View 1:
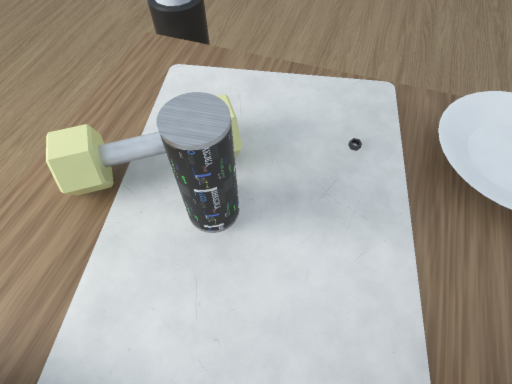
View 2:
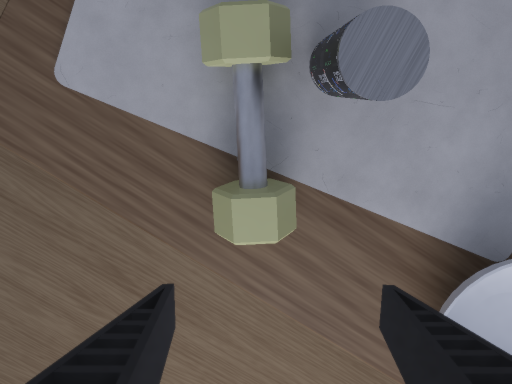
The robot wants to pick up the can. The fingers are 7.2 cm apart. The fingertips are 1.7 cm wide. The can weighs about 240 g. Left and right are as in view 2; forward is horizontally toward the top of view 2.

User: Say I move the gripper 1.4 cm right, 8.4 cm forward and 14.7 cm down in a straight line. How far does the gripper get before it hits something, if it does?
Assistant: About 14.6 cm
